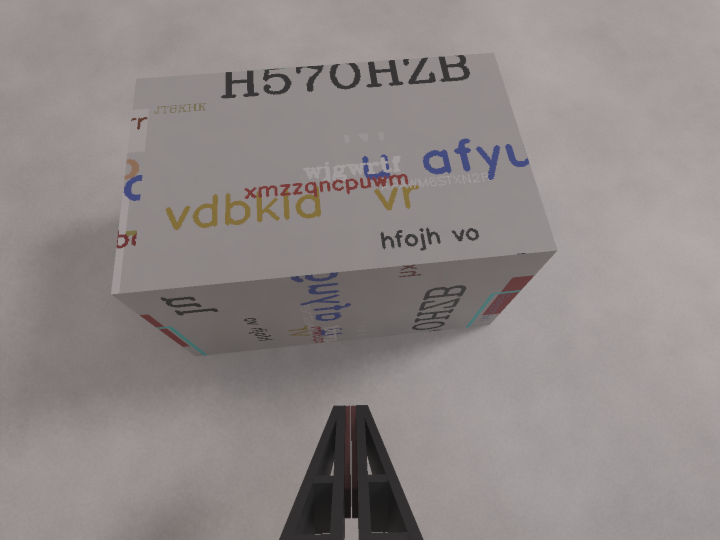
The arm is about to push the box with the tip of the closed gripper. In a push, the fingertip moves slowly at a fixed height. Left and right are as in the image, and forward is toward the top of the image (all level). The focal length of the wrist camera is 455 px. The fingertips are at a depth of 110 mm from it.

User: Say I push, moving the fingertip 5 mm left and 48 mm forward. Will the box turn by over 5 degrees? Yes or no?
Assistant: No

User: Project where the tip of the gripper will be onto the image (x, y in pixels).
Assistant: (334, 242)

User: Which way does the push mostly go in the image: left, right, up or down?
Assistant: up

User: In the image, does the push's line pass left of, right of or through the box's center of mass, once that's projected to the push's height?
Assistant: Through it
